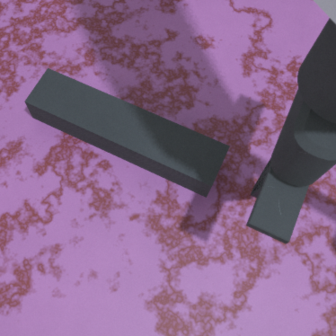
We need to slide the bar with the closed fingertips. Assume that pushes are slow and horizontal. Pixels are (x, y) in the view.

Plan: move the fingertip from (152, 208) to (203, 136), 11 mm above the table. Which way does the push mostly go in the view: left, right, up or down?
up

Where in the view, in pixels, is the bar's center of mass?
(125, 131)

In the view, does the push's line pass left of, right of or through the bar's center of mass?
Right of it

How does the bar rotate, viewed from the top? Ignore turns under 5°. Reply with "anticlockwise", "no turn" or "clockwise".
anticlockwise
